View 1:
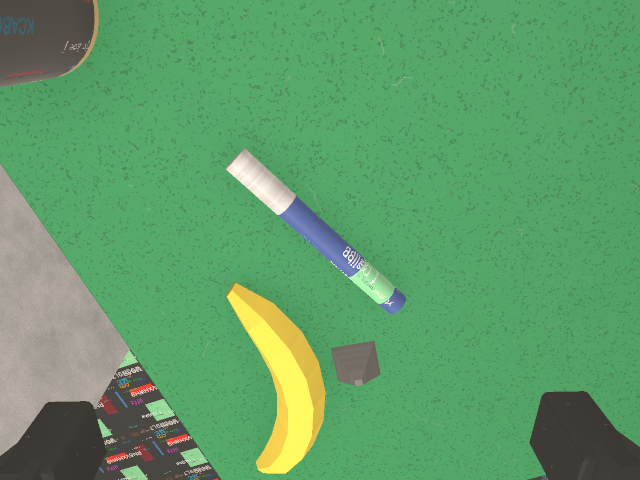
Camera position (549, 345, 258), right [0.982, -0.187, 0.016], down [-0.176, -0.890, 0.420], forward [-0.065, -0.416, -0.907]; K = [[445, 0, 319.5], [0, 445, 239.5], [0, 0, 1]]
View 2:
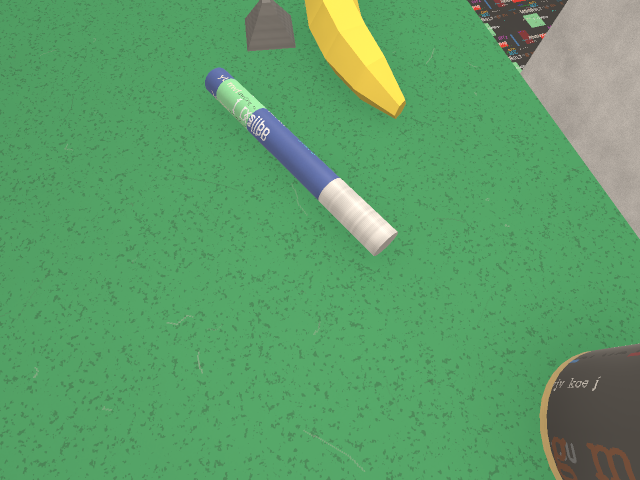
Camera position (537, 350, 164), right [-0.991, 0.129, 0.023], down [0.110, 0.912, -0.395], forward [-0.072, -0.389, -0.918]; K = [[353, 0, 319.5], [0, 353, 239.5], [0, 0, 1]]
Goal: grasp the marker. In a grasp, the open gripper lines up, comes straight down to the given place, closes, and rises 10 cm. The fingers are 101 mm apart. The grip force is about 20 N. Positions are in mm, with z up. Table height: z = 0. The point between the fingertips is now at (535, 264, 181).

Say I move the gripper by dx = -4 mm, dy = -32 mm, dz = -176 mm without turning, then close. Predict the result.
It's held firmly, and lifts cleanly.

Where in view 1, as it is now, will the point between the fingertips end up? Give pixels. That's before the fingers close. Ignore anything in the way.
(318, 237)

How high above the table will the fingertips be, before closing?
6 mm
